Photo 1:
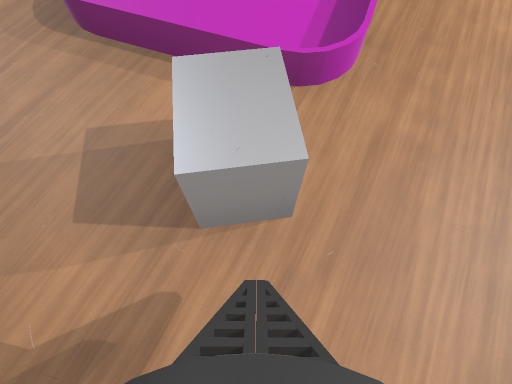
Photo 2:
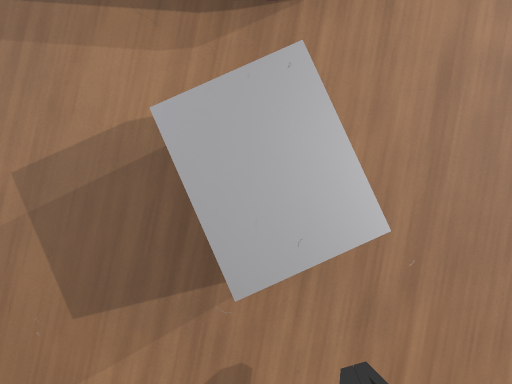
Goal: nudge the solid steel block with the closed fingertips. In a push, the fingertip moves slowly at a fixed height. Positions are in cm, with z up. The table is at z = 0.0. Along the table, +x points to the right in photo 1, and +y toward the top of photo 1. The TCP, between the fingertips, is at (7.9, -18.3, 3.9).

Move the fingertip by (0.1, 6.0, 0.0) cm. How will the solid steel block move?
It slides, and turns counterclockwise by about 5° (seen from above).
